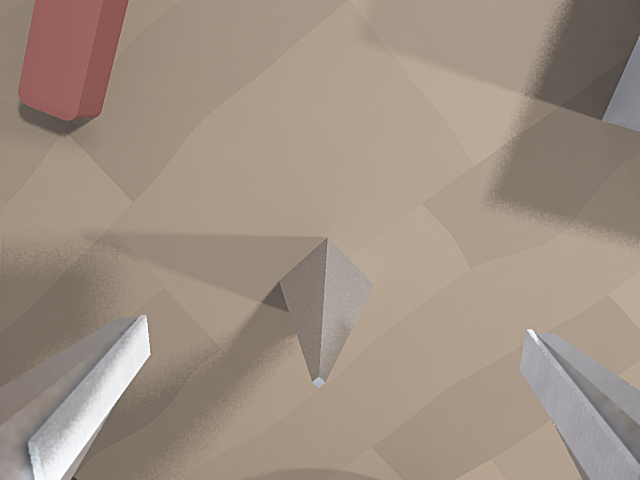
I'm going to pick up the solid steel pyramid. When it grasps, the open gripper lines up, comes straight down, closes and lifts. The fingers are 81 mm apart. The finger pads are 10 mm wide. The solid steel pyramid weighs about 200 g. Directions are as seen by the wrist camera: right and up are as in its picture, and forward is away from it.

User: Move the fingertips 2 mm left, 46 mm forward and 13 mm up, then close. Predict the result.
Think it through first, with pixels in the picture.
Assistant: Open fingertips: [196, 263] and [453, 272]
Their height above the table: 58 mm
Way in: clear.
Between the pads: nothing. They close 17 mm to the side of it.
Answer: The fingers miss it, and close on air.

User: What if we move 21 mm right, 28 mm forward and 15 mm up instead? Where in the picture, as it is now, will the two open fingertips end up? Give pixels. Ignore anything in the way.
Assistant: [258, 259] and [554, 269]
